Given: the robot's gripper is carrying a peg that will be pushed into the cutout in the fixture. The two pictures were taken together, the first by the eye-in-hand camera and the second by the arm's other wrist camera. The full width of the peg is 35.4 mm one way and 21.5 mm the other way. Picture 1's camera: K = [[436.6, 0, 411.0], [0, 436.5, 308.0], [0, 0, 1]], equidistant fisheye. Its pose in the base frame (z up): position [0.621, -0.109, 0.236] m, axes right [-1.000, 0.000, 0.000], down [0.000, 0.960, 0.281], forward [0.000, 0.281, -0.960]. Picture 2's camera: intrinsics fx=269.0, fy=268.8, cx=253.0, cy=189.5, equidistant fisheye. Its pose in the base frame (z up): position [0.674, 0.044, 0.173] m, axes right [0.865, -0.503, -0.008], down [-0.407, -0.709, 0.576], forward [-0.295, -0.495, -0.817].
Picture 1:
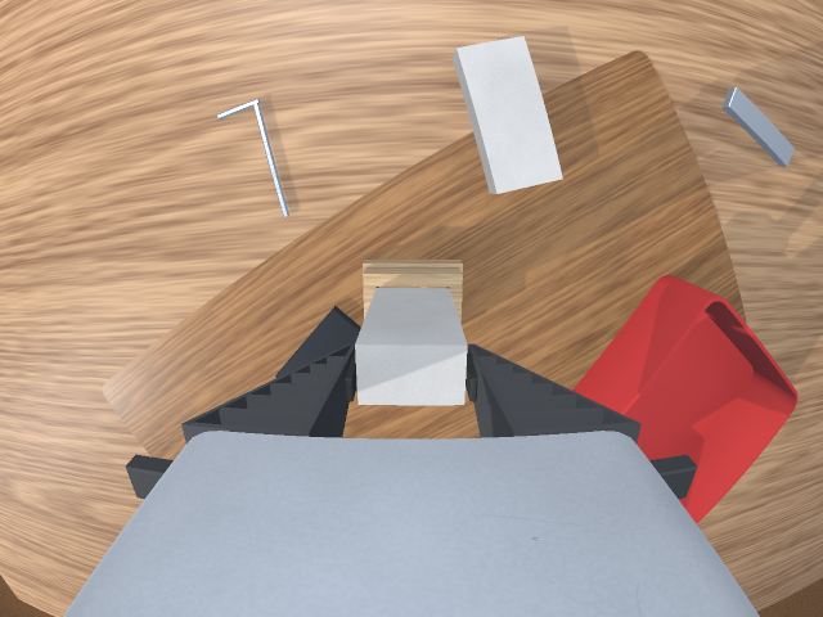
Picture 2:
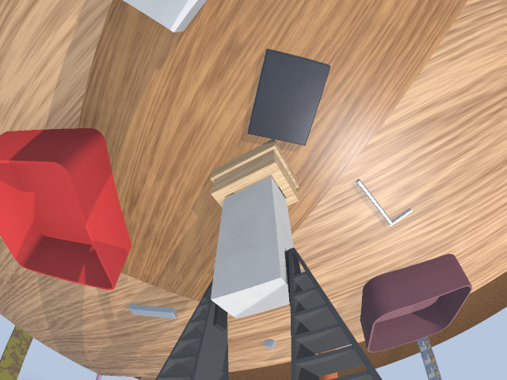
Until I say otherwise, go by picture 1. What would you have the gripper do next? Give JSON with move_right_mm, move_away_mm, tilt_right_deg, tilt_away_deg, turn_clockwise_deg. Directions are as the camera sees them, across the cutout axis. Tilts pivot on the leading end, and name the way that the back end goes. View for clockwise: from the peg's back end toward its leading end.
{"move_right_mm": 0.0, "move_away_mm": 0.0, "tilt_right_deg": 1, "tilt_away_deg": 0, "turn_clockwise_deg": 0}
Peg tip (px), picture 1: (412, 309)
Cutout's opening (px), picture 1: (412, 308)
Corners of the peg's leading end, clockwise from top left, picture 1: (376, 288), (449, 288), (448, 330), (377, 330)
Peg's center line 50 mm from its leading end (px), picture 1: (411, 346)
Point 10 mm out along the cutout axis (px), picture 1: (412, 314)
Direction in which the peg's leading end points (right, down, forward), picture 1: [0.01, -0.28, 0.96]
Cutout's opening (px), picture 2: (255, 197)
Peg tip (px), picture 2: (255, 199)
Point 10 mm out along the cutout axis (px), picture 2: (255, 206)
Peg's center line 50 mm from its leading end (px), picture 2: (255, 257)
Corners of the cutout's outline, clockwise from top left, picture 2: (223, 196), (271, 174), (286, 198), (240, 218)
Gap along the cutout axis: 2.4 mm
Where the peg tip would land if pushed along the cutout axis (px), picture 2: (255, 197)
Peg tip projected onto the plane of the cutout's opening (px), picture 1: (412, 308)
